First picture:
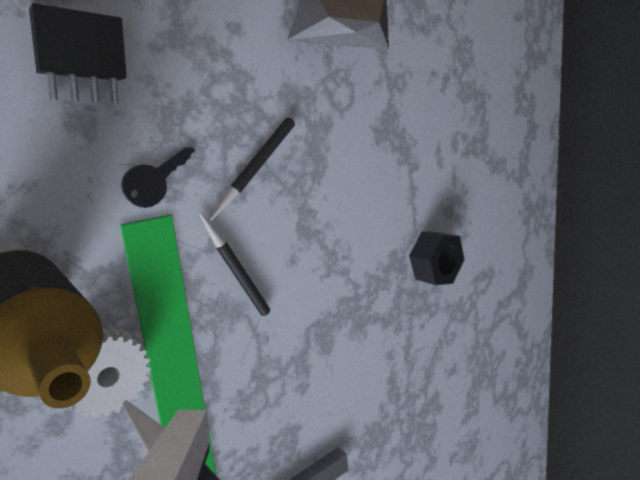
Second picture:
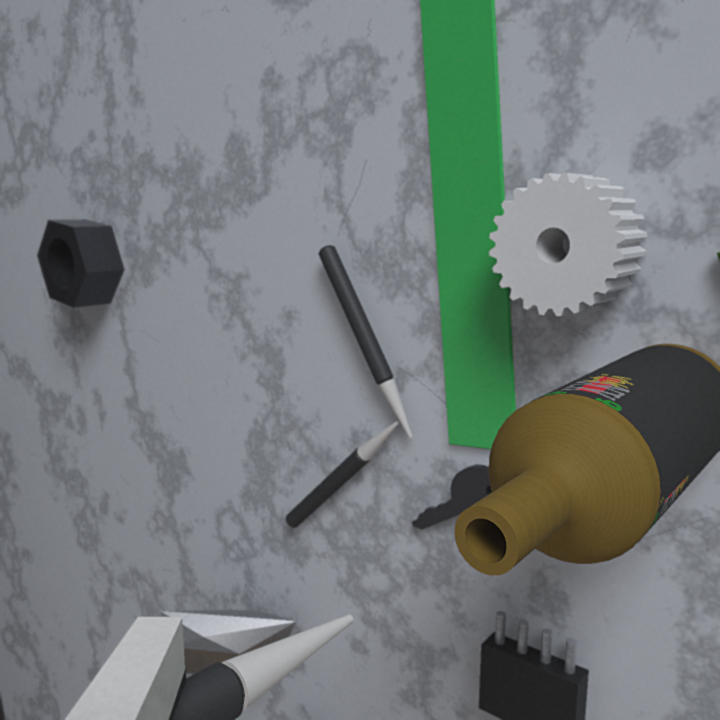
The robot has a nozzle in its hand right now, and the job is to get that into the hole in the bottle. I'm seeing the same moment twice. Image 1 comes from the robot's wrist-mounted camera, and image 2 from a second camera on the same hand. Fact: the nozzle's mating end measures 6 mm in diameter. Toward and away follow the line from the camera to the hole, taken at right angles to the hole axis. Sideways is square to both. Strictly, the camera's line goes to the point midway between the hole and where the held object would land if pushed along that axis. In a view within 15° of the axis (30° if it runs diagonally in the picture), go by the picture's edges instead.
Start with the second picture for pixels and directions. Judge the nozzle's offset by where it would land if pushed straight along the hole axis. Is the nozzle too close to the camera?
No.
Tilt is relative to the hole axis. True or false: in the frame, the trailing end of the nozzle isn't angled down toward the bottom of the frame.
True
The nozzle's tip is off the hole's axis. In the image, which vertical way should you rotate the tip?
Up
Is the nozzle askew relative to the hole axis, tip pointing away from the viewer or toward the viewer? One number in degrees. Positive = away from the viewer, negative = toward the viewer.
-1.2
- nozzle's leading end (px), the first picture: (125,402)
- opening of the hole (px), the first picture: (65,386)
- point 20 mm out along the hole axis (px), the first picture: (83,423)
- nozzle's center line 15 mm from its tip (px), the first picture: (153,436)
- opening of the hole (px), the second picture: (485,540)
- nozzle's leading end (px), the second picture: (350,618)
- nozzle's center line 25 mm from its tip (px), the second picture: (204,702)
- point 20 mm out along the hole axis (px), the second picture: (416,592)
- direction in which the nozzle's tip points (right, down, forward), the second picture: [0.67, -0.12, 0.73]
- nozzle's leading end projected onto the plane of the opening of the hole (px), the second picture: (443,552)
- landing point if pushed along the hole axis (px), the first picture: (96,361)
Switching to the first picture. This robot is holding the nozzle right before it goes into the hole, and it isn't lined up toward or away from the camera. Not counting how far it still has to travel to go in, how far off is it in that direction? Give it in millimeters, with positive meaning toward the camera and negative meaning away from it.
+1.8 mm
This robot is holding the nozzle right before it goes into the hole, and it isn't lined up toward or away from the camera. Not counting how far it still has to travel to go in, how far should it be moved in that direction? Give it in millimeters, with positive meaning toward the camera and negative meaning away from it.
-1.8 mm
